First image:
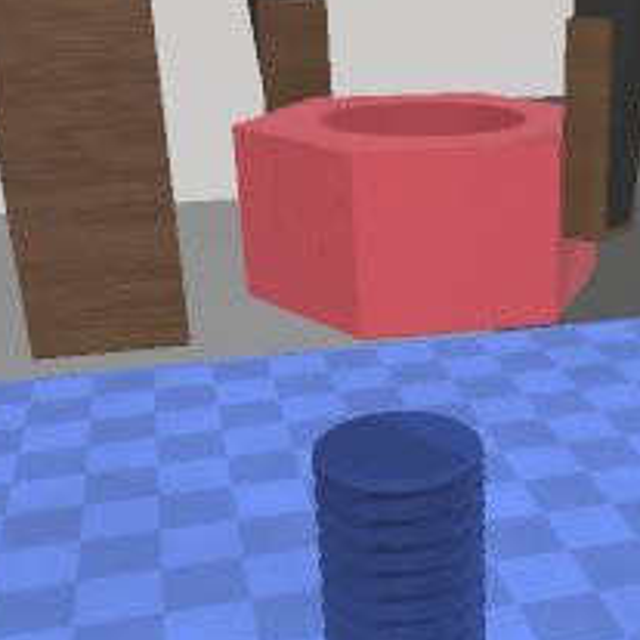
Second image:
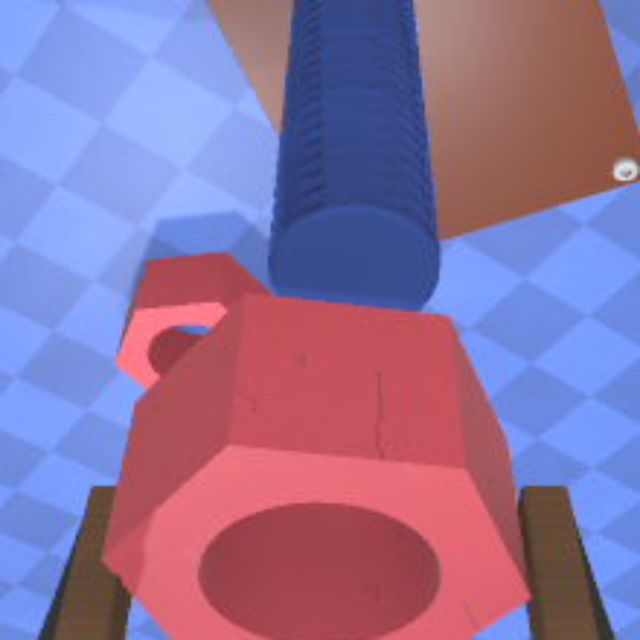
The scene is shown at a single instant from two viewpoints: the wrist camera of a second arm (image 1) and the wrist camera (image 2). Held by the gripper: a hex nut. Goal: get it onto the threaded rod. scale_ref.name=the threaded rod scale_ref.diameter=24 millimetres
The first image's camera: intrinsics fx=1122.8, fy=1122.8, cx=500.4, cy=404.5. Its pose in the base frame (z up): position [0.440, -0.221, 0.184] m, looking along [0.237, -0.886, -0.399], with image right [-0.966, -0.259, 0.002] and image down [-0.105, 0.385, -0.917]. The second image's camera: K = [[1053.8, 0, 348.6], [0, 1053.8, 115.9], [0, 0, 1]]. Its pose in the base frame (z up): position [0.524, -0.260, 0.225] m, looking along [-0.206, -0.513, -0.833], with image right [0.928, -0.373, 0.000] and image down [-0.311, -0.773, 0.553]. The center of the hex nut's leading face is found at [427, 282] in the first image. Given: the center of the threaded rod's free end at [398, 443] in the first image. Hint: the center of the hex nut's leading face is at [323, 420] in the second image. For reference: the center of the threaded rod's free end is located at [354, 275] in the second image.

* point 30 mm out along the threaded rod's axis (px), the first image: [389, 224]
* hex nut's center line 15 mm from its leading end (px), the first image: [424, 163]
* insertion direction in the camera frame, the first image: [0.00, 0.92, 0.40]
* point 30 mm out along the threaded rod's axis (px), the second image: [356, 458]
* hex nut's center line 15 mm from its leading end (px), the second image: [321, 532]
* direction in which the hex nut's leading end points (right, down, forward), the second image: [0.00, -0.55, 0.83]
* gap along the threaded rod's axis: 22.6 mm
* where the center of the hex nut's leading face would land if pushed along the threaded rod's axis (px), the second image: [327, 288]
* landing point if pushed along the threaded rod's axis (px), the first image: [431, 444]

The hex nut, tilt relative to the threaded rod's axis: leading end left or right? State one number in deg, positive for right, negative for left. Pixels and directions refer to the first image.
0

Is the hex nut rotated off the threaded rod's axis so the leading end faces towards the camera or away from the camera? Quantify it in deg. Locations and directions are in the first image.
0 deg

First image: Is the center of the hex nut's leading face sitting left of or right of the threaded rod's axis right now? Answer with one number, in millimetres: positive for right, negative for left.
+4.4

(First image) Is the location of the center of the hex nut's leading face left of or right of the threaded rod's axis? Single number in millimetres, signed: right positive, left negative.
+4.4
